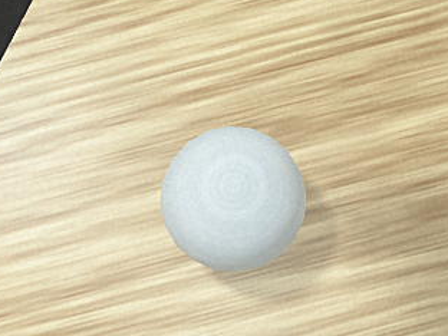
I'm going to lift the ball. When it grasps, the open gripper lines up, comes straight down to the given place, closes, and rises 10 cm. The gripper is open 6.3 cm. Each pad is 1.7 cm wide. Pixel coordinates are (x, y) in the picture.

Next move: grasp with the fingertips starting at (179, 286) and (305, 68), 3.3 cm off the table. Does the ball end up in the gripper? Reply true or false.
false
